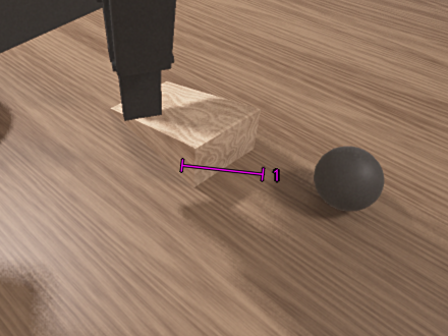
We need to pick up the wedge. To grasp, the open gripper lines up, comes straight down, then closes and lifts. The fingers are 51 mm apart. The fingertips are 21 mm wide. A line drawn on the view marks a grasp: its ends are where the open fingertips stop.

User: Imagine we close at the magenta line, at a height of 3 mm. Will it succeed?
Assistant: No.
